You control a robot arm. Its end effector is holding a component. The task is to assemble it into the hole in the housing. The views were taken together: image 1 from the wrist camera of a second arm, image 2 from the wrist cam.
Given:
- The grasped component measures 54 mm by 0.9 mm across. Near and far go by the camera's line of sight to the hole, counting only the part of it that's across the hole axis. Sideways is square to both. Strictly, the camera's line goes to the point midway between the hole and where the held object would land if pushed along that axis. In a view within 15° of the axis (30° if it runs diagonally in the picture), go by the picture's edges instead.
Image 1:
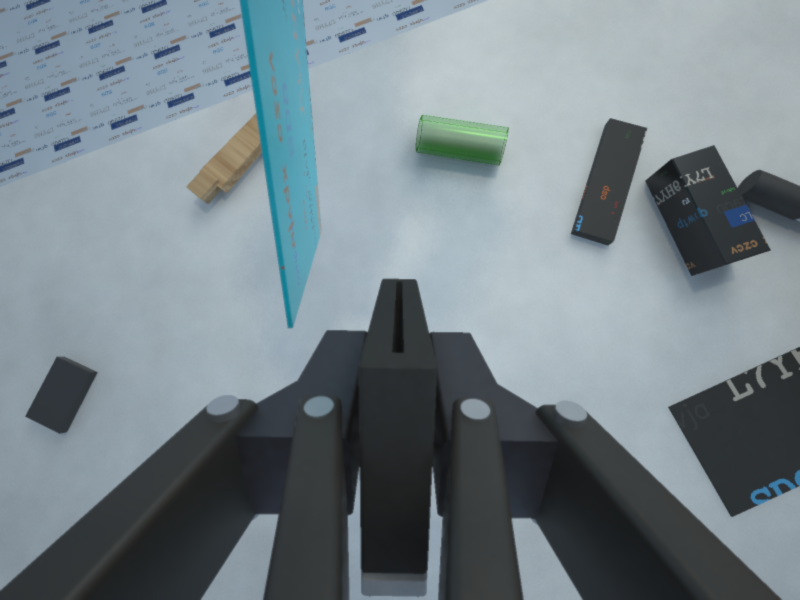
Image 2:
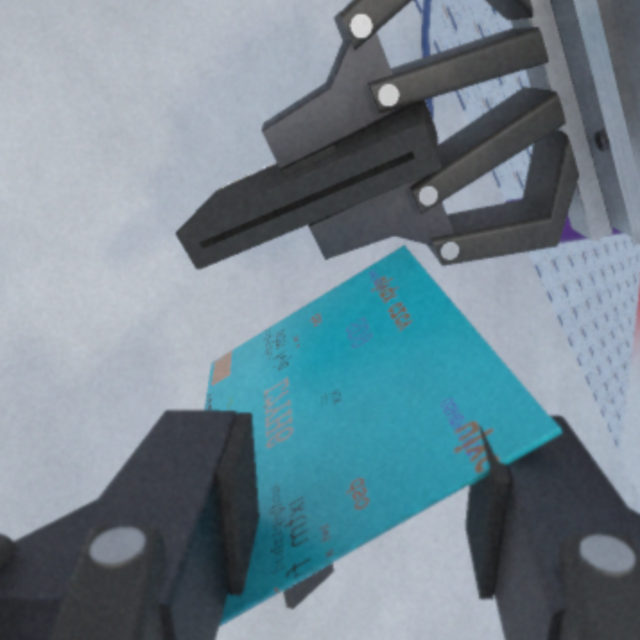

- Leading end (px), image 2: [307, 305]
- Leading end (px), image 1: [309, 267]
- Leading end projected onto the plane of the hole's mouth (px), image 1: [310, 295]
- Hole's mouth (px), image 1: [398, 305]
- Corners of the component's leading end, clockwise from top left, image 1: [318, 233], [321, 233], [294, 324], [289, 324]
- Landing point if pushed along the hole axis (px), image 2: [311, 293]
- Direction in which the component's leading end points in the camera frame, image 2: [-0.15, -0.40, 0.90]
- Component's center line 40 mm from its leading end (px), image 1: [288, 66]
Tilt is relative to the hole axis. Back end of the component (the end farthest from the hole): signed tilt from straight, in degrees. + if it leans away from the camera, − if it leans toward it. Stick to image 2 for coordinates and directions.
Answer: -11°
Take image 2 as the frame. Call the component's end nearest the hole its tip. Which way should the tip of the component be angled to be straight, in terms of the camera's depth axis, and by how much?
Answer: Toward the camera, 11°
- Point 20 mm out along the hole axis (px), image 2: [286, 231]
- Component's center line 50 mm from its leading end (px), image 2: [328, 403]
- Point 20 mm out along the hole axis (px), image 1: [400, 211]
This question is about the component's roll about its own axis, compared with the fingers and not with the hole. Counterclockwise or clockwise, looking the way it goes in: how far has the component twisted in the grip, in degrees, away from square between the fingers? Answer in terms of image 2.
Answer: counterclockwise, 31 degrees
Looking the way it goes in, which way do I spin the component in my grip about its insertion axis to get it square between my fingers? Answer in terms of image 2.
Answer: Clockwise
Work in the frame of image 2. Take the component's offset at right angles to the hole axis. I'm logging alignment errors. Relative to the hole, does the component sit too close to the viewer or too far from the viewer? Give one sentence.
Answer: It sits too far from the viewer.
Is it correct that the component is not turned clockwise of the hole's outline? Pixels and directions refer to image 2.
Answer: Yes
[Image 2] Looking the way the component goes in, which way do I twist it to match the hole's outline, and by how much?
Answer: Clockwise, 6°
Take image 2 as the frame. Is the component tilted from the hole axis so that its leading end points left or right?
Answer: Left
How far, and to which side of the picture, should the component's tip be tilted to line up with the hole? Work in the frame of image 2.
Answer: 9° to the right
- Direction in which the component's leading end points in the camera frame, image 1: [-0.02, 0.88, 0.47]
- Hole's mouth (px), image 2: [302, 202]
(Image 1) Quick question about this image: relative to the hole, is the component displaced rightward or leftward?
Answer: It's displaced leftward.
